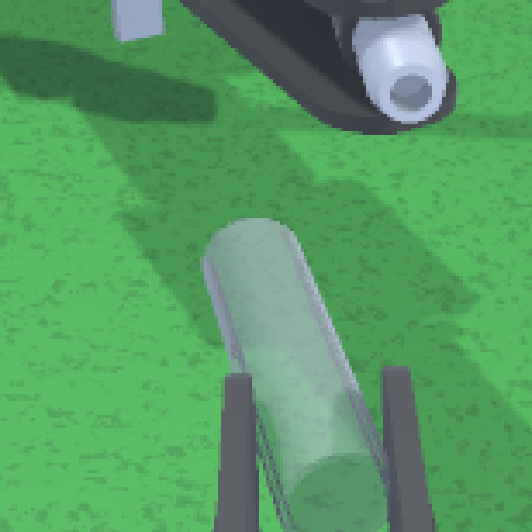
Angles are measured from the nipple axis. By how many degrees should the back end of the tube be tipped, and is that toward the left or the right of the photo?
7°, toward the left.

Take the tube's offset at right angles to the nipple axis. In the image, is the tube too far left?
Yes

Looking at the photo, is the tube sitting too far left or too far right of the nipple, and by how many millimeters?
Too far left, 26 mm

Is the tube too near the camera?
No
